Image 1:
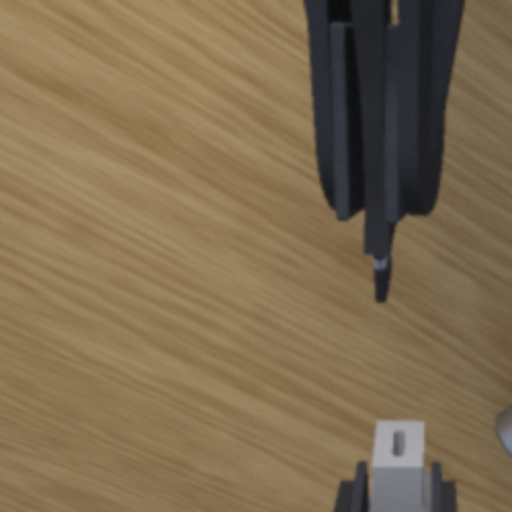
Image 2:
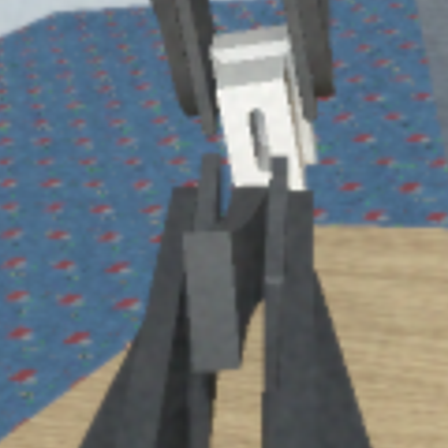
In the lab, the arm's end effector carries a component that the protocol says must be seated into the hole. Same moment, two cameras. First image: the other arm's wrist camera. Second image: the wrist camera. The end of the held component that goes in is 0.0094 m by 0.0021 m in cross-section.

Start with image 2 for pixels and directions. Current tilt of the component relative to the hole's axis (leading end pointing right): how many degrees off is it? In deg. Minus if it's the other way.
5

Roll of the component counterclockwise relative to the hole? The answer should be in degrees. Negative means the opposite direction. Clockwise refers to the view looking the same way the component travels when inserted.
-4

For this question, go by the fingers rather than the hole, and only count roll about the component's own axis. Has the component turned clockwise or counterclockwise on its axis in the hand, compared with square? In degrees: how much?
counterclockwise, 5 degrees

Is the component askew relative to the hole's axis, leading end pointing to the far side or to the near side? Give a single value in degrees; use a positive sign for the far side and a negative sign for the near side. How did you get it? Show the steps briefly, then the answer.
Leading end at [265, 227]
50 mm back along its center line: [212, 301]
If it were straight, that would be at [247, 442]
The difference has a component of 126.9 px to the near side
At about 9.55 px/mm, that's 126.9 / 9.55 = 13.3 mm
Its back end leans asin(13.3 / 50) = 15° that way, so its leading end points to the far side
Answer: 15

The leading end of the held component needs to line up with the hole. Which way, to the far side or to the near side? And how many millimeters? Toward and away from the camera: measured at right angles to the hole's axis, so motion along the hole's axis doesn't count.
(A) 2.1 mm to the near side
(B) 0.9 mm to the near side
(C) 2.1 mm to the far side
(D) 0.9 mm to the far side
D

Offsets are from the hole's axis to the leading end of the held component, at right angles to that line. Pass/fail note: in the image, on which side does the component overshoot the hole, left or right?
Right

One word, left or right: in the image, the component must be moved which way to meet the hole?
left
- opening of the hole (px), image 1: [399, 443]
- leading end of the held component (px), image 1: [383, 286]
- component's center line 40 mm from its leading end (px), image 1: [375, 46]
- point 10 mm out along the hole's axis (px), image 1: [397, 398]
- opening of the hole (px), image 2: [260, 141]
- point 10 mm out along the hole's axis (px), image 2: [257, 166]
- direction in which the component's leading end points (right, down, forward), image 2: [0.06, -0.14, 0.99]
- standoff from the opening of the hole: 32.1 mm
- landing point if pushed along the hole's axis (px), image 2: [273, 136]
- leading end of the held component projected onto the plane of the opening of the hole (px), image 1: [389, 444]
